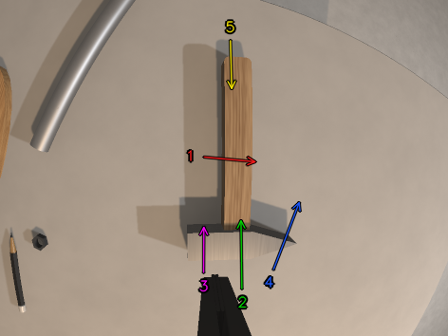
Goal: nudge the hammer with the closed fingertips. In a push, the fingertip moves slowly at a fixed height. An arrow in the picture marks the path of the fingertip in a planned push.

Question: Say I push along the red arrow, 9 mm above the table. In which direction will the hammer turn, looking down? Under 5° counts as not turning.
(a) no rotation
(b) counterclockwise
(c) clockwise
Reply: c
